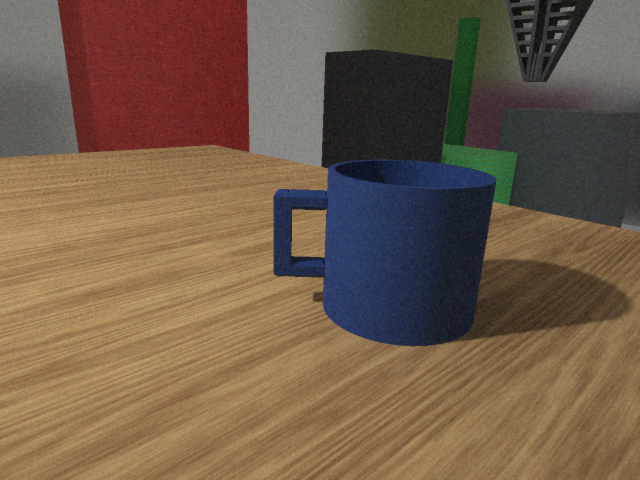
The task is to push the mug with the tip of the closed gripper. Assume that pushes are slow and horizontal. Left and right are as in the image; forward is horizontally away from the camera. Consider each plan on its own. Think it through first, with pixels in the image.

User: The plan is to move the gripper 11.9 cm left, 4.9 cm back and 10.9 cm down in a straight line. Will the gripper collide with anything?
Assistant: Path of the gripper's tip: (534, 81) to (305, 298)
Height above the table: 12.4 cm to 1.5 cm
After 12.5 cm, a finger hits the mug at (336, 171).
Answer: Yes

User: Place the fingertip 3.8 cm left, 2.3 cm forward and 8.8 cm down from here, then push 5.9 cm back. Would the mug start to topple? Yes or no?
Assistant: Center of mass: (391, 253)
Path: (435, 223) to (463, 255)
The push is 3.6 cm up, and the edge of the base is 4.0 cm past the center of mass.
Tipping takes table friction over about 1.1, and most tables have less.
Answer: No

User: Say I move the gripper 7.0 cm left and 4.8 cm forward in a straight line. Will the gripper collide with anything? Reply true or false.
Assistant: Path of the gripper's tip: (534, 81) to (391, 79)
Height above the table: 12.4 cm to 12.4 cm
Nothing is in the way.
Answer: false
